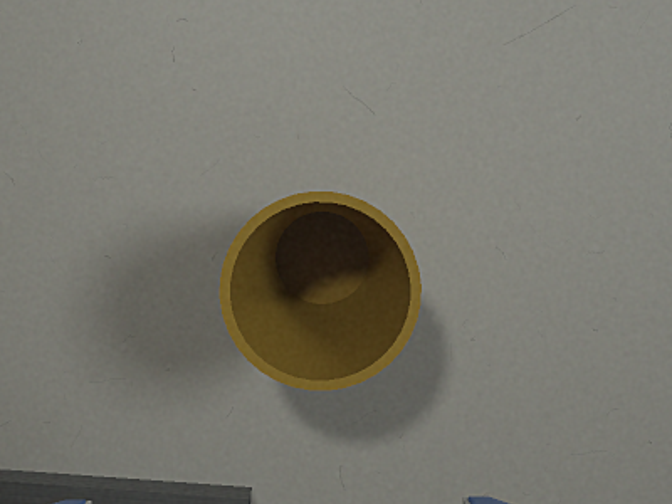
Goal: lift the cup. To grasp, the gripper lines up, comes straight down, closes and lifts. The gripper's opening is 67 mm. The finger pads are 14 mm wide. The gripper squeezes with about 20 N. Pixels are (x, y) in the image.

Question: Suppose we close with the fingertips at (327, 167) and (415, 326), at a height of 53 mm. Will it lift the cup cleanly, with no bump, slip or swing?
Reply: Yes.
